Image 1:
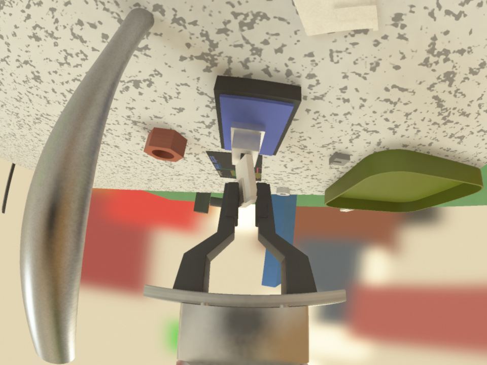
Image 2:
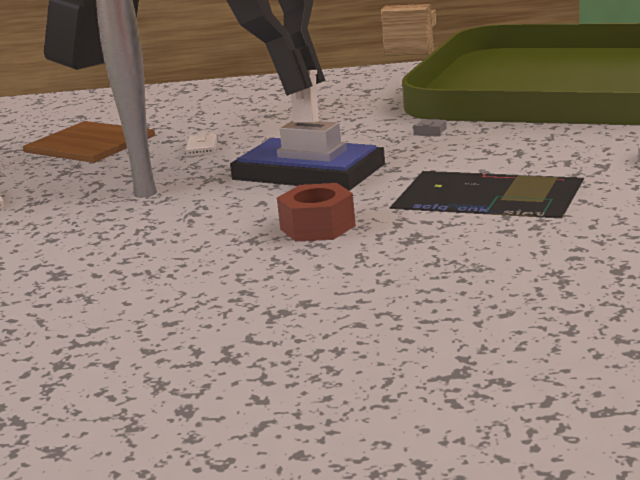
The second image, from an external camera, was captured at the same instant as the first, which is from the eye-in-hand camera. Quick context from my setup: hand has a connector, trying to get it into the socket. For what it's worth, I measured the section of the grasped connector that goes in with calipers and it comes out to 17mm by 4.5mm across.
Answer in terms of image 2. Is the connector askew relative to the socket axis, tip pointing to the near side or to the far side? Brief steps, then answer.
If it were straight, the connector would be seen about 73° from end-on
It's seen about 87° from end-on
Its back end leans 87 - 73 = 14° to the far side, so its tip points to the near side
Final answer: Near side

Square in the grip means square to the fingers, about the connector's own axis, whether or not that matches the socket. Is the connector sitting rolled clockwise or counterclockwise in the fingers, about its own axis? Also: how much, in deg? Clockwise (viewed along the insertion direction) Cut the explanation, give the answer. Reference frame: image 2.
Clockwise, 24°

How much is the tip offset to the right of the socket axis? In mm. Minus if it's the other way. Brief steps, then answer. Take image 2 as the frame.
Tip at [305, 122], socket at [309, 125]
Gap along the axis ≈ 1.7 mm
Pushed straight in, it lands at [306, 125]
Its miss has a component of 3.2 px left
Scale that way ≈ 1.85 px/mm
Offset = 3.2 / 1.85 = 1.7 mm
Final answer: -1.7

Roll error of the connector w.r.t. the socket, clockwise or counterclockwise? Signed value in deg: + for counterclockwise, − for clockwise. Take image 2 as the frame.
-21
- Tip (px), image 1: [243, 160]
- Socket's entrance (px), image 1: [244, 158]
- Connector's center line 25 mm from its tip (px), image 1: [247, 199]
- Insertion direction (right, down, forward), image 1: [0.12, -0.96, 0.26]
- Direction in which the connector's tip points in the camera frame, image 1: [-0.10, -0.94, 0.33]
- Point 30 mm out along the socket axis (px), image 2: [303, 70]
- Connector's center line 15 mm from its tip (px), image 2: [303, 94]
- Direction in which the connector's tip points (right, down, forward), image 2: [0.07, 0.99, 0.16]
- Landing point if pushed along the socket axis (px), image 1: [243, 157]

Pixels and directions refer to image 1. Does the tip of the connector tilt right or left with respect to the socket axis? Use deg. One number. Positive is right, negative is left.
-12

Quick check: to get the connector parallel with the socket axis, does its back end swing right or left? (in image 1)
Left
